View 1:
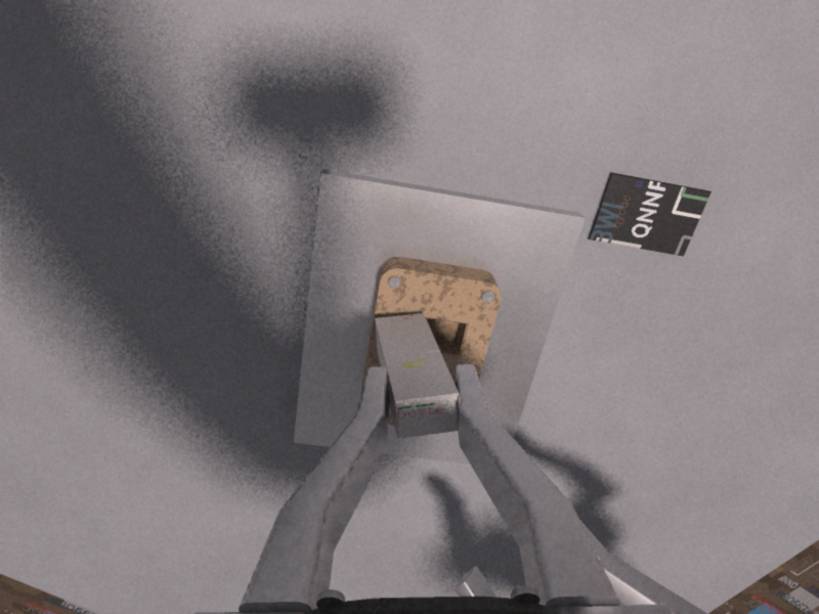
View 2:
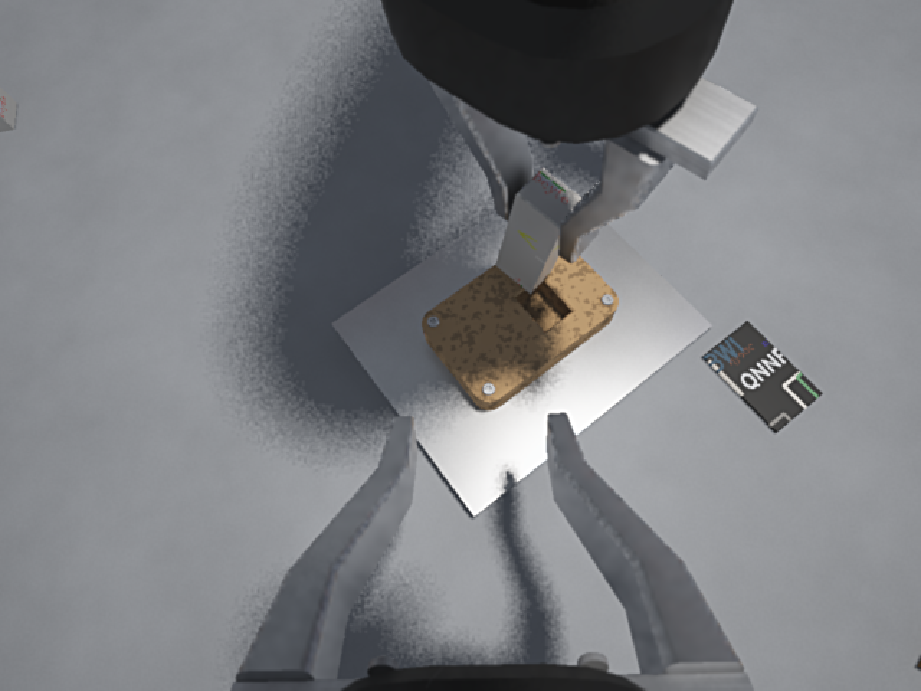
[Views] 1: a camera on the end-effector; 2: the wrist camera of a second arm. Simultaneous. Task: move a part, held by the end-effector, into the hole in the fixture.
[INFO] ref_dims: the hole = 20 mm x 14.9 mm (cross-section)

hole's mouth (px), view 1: [438, 337]
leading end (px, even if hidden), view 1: [399, 330]
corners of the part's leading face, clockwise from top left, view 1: [376, 318], [421, 314], [422, 342], [378, 347]
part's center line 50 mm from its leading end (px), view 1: [423, 404]
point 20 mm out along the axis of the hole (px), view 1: [442, 363]
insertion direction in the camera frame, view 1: [-0.02, -0.43, 0.90]
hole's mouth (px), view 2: [543, 303]
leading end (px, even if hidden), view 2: [523, 268]
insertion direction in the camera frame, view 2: [0.04, 0.36, 0.93]
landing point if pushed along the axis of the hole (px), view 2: [522, 273]
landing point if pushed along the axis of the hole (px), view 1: [399, 326]
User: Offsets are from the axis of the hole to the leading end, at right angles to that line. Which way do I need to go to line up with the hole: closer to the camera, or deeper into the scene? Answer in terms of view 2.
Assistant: Closer to the camera.
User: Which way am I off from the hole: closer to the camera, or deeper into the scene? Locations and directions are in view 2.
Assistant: Deeper into the scene.
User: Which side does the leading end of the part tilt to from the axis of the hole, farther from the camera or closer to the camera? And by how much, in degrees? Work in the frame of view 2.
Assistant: farther, 4°
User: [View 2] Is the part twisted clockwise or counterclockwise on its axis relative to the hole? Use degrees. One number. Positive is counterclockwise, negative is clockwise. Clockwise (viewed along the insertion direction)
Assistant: +12
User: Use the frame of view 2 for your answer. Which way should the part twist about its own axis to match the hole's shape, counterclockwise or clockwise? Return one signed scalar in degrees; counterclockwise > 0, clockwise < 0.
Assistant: -12
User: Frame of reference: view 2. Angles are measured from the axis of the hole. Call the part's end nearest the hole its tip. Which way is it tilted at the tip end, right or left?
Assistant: left
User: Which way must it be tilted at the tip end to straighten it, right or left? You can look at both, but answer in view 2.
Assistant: right
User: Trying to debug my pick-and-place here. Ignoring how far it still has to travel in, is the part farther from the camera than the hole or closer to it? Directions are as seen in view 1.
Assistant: Closer
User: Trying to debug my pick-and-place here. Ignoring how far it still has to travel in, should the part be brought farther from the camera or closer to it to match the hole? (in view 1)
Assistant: Farther
